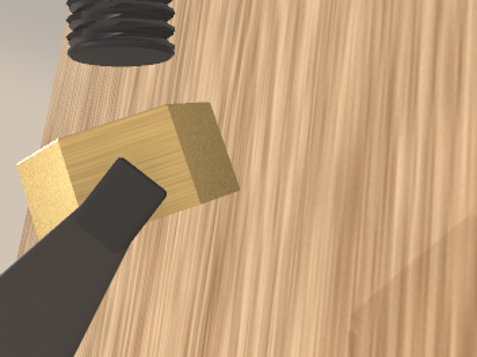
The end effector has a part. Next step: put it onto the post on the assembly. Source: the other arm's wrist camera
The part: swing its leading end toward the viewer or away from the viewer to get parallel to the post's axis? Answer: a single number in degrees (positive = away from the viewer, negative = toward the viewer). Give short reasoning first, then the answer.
If it were straight, the part would be seen about 84° from end-on
It's seen about 84° from end-on
Its rear end leans 84 - 84 = 0°
Final answer: 0
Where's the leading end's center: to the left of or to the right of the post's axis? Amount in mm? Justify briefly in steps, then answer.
Leading end at (113, 132), post at (120, 57)
Gap along the axis ≈ 13.1 mm
Pushed straight on, it lands at (113, 61)
Its miss has a component of 7.5 px to the left
Scale that way ≈ 5.51 px/mm
Offset = 7.5 / 5.51 = 1.4 mm
Final answer: left, 1.4 mm
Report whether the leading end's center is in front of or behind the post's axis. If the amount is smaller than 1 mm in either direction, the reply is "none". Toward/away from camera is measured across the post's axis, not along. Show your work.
Leading end at (113, 132), post at (120, 57)
Gap along the axis ≈ 13.1 mm
Pushed straight on, it lands at (113, 61)
Its miss has a component of 4.3 px away from the viewer
Scale that way ≈ 1.06 px/mm
Offset = 4.3 / 1.06 = 4.1 mm
Final answer: behind
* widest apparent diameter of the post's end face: 101 px
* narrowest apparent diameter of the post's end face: 20 px
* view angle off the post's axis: 79°
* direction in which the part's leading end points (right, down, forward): [-0.31, -0.94, 0.16]
